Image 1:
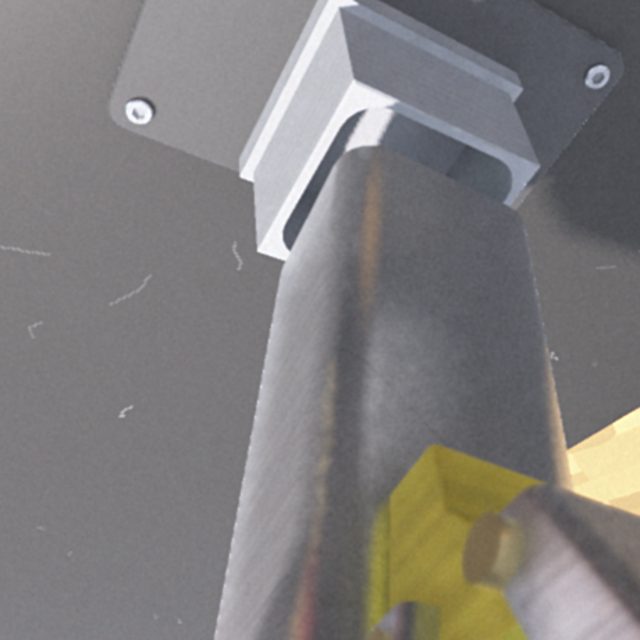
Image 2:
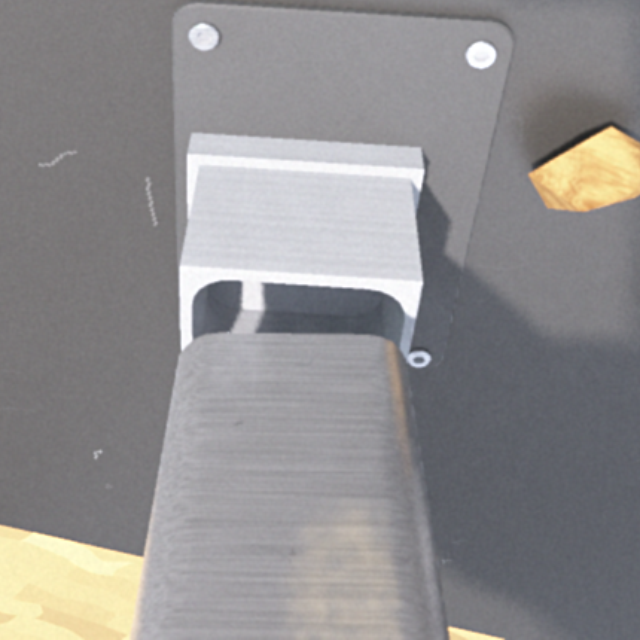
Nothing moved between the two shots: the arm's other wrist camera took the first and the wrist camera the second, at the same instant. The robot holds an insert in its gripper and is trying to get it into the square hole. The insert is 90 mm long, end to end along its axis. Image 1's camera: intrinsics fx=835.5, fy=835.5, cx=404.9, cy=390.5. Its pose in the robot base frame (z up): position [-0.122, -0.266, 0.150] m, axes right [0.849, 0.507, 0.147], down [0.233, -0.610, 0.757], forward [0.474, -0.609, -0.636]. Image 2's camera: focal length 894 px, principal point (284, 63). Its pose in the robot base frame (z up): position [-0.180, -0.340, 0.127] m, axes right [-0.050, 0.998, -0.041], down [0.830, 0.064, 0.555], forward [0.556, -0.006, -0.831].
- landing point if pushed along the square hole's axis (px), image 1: (389, 208)
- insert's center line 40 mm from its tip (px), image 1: (399, 435)
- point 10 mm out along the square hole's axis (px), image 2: (292, 409)
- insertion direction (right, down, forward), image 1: [-0.15, -0.76, 0.64]
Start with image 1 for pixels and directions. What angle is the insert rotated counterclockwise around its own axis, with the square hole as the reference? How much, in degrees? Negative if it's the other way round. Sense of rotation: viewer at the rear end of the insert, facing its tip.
3
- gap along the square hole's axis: 13.3 mm
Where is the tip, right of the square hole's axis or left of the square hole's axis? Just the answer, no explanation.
left
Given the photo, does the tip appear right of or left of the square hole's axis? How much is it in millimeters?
left, 1.2 mm
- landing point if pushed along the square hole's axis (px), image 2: (294, 349)
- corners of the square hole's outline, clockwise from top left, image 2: (190, 276), (410, 291), (385, 424), (192, 411)
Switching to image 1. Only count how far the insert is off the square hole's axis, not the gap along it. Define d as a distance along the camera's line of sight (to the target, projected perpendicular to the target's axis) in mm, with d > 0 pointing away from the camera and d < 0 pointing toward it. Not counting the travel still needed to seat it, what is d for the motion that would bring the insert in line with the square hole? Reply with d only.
0.9
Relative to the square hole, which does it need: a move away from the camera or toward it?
away
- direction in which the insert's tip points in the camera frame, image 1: [0.00, -0.69, 0.72]
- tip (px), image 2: (291, 422)
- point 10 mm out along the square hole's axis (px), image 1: (405, 247)
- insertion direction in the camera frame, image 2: [0.04, -0.55, 0.83]
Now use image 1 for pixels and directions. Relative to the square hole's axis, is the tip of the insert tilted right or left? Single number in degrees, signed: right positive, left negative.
7
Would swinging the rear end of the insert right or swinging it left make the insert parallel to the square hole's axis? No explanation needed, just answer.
right
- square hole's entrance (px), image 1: (396, 210)
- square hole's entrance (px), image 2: (294, 355)
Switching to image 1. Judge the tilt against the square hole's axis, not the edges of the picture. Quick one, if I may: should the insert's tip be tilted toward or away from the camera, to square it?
Toward
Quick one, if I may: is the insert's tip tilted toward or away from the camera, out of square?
Away
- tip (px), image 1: (400, 258)
